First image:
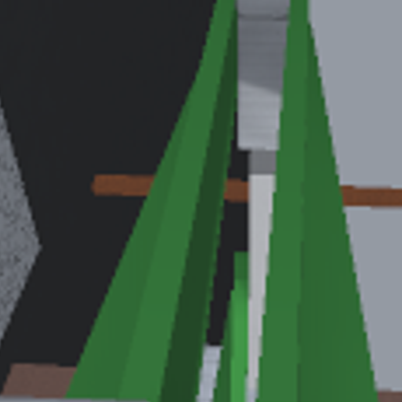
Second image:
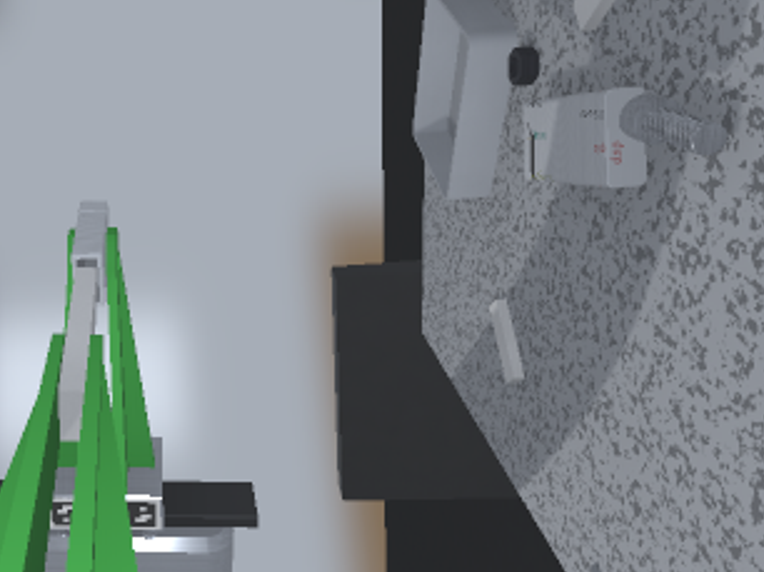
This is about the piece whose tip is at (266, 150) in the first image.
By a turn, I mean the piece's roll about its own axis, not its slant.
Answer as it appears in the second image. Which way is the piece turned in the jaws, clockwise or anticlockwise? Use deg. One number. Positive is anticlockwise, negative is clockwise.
0.0

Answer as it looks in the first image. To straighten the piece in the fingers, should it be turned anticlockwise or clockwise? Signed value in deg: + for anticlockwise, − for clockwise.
0.0
